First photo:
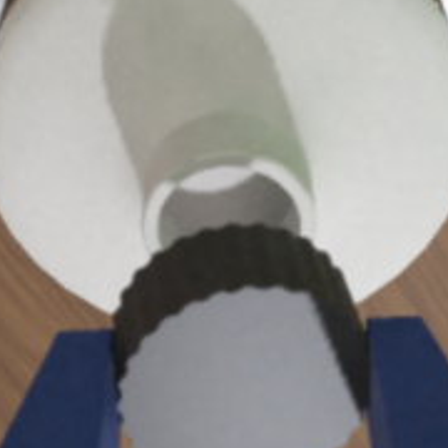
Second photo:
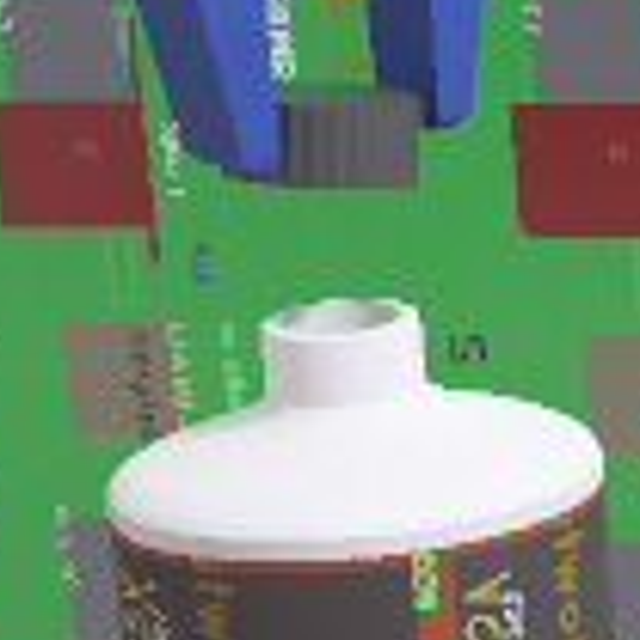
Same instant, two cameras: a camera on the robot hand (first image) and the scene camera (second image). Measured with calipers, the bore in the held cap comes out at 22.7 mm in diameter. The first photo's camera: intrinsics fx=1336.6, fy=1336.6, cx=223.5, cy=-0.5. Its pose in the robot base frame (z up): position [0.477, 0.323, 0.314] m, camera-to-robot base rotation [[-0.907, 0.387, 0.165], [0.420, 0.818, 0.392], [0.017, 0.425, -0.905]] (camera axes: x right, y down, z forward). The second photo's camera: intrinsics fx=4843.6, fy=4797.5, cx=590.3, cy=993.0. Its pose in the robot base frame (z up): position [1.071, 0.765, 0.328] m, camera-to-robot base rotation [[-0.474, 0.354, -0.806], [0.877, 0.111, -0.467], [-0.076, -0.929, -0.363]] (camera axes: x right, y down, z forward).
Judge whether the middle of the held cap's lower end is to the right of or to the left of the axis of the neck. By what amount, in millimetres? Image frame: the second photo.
Left, 0.7 mm

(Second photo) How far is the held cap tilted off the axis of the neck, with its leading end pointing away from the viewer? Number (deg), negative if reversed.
-3

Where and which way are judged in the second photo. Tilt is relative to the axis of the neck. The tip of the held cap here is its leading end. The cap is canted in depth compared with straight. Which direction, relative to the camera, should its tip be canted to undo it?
Away from the camera

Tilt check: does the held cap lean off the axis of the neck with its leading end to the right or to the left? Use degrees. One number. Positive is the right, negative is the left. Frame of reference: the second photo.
-6

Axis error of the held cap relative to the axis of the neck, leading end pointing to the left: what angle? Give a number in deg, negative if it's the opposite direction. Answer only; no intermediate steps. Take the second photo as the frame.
6

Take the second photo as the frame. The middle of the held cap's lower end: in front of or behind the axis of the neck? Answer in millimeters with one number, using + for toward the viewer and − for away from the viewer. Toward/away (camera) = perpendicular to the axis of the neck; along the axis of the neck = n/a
-1.1

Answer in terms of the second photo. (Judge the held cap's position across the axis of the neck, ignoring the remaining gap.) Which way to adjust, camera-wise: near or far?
Near.

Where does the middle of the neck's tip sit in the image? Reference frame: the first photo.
(229, 228)

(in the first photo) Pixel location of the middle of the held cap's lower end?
(232, 323)

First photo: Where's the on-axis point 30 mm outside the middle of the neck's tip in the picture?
(235, 395)

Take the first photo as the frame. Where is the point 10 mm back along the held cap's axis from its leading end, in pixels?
(246, 385)

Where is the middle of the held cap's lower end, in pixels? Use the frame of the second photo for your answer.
(320, 175)

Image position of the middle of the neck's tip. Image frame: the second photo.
(339, 318)

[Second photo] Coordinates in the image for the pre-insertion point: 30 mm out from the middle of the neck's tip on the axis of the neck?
(318, 104)

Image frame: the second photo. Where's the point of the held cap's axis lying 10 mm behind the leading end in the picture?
(321, 101)

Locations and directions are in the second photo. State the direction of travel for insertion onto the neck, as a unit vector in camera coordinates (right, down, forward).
[0.08, 0.93, 0.36]

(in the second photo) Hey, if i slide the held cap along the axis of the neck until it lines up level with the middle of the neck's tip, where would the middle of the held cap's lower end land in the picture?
(334, 317)

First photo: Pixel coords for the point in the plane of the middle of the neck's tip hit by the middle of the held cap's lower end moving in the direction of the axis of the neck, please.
(229, 220)
